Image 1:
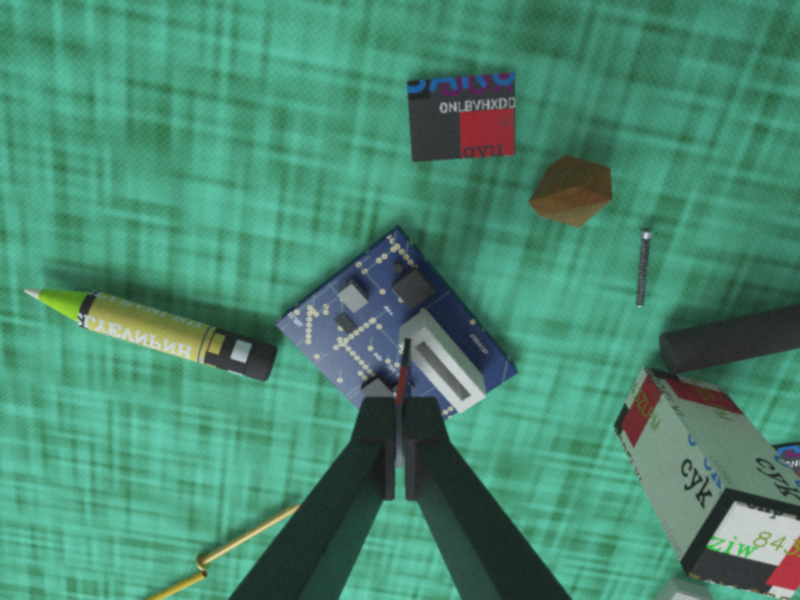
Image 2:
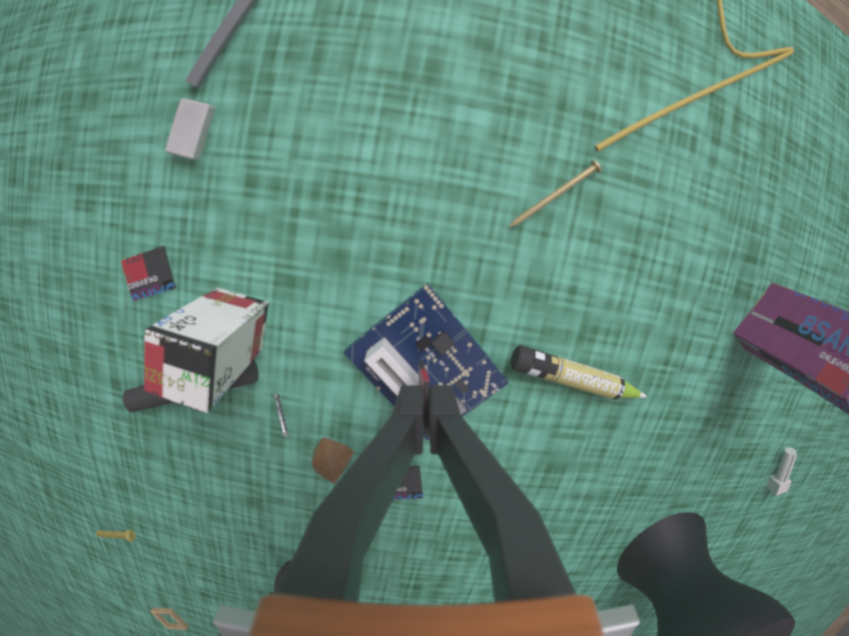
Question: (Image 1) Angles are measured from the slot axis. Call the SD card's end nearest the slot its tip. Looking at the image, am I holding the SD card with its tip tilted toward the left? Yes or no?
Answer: No
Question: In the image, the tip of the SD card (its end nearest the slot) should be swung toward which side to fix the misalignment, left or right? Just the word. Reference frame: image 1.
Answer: left
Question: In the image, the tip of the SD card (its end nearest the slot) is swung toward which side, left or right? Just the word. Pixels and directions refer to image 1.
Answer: right
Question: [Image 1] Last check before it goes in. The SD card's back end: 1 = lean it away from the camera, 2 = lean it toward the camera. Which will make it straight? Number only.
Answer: 2
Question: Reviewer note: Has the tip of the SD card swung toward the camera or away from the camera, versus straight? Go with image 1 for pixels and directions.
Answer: The tip has swung 7° toward the camera.
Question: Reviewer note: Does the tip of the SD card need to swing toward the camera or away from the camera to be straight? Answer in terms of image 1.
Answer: The tip needs to swing 7° away from the camera.
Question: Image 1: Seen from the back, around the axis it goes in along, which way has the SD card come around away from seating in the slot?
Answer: Clockwise
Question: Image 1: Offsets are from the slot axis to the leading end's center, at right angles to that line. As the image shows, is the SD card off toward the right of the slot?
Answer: No
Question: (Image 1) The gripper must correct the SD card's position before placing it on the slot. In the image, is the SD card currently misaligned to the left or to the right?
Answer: To the left
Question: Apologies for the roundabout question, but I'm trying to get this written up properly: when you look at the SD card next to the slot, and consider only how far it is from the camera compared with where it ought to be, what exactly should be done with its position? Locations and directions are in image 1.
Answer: Move it farther from the camera
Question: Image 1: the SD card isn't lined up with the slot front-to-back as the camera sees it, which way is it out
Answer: forward, toward the camera
